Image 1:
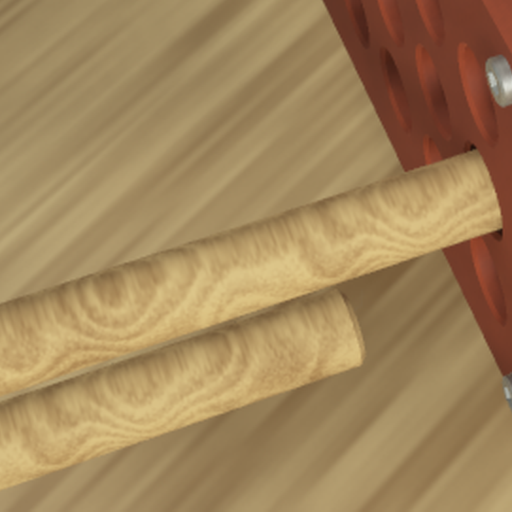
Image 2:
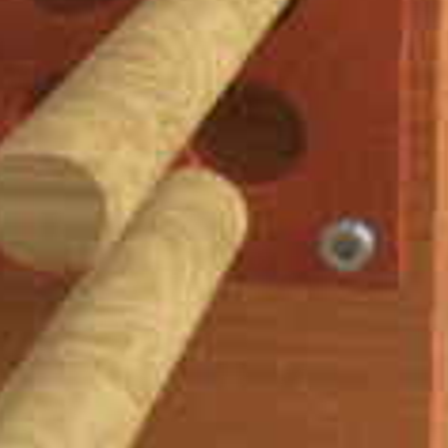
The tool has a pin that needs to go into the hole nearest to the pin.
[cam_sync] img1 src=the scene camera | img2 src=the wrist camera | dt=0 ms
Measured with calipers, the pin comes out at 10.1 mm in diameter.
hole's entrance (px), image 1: (488, 277)
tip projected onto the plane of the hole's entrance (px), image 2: (233, 152)
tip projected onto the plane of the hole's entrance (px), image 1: (485, 280)
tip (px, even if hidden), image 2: (194, 214)
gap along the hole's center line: 17.9 mm
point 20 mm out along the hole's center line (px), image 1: (339, 328)

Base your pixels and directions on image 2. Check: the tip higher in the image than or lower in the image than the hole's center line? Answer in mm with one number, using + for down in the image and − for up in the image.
1.9

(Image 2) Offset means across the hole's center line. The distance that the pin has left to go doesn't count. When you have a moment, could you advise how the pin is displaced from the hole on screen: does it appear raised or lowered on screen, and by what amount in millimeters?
Lowered, 1.9 mm
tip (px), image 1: (354, 325)
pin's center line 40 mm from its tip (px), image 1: (43, 431)
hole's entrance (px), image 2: (244, 135)
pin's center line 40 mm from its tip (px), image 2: (75, 404)
